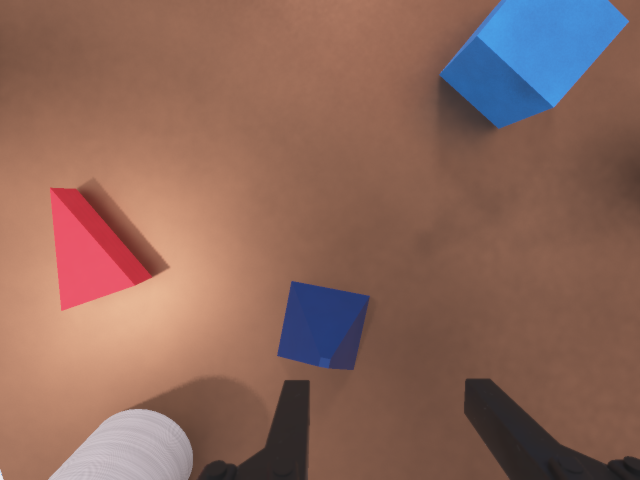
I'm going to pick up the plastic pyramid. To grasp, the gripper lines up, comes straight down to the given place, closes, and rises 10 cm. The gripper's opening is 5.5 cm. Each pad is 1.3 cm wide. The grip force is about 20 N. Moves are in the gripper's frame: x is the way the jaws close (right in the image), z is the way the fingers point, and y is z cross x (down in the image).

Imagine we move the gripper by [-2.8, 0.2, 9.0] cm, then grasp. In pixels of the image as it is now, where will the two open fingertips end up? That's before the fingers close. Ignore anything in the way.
[268, 317] and [357, 316]

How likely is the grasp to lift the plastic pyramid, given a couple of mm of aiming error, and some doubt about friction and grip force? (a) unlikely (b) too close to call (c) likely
a
